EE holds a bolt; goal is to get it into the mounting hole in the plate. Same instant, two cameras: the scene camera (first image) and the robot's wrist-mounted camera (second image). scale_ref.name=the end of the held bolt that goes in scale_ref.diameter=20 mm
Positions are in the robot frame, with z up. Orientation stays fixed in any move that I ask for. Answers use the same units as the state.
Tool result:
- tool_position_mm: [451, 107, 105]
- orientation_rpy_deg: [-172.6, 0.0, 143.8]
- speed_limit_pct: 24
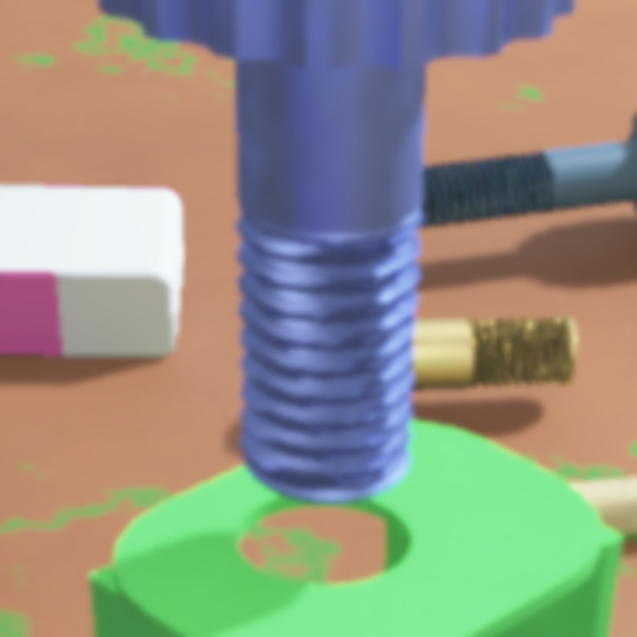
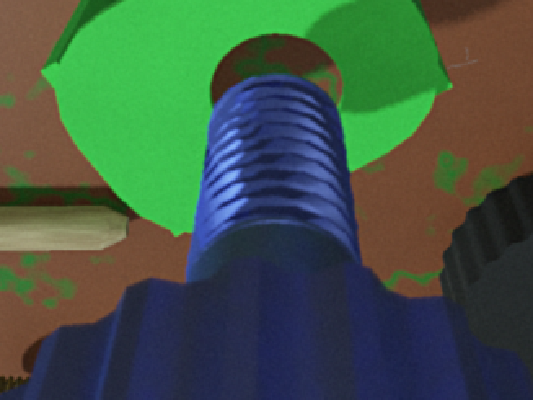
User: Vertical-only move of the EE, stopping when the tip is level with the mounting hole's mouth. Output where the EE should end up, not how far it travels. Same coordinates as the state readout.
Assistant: [451, 107, 95]
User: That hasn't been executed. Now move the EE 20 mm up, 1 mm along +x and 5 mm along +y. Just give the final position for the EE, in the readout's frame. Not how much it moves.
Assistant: [452, 112, 125]
